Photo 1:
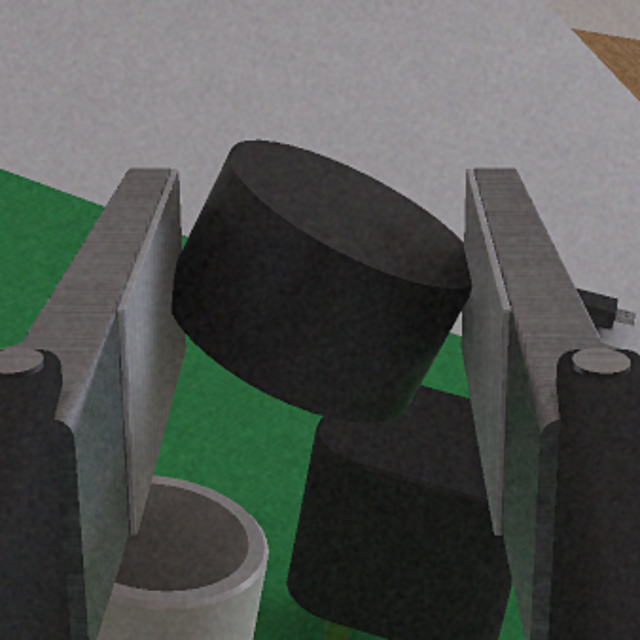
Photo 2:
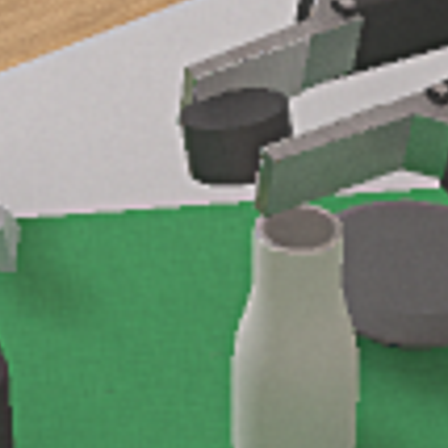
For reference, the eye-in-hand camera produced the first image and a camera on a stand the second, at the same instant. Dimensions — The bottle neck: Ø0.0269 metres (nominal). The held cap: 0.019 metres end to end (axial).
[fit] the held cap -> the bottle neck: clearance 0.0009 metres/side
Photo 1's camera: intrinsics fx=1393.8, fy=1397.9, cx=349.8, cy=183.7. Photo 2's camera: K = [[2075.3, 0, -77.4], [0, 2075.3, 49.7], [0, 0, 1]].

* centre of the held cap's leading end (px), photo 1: x=288, y=341
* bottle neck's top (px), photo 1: x=155, y=533
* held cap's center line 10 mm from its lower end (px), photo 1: x=324, y=272
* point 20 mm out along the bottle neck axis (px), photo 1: x=179, y=381
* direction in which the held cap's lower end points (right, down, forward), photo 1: [-0.44, 0.85, 0.27]
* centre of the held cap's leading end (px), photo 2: x=243, y=165
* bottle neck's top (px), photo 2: x=298, y=227
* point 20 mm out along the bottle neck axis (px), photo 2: x=300, y=174
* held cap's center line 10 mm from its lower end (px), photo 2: x=238, y=134
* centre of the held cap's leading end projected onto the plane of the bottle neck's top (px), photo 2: x=243, y=222
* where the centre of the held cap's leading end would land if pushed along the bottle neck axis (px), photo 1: x=261, y=494
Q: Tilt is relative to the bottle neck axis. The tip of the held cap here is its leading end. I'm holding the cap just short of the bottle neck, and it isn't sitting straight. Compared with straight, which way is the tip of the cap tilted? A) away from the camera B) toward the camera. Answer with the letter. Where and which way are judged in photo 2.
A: B
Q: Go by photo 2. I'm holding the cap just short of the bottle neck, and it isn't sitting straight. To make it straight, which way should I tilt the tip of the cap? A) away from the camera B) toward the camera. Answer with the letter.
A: A
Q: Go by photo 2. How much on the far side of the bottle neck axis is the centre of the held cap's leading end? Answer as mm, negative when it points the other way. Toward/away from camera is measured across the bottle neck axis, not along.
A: 2.1
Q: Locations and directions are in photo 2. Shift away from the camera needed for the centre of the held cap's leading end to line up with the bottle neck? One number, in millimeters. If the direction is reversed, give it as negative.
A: -2.1
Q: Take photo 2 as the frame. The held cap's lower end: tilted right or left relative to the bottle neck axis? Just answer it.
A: right
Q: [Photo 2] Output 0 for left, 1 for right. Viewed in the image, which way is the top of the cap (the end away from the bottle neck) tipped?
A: 0
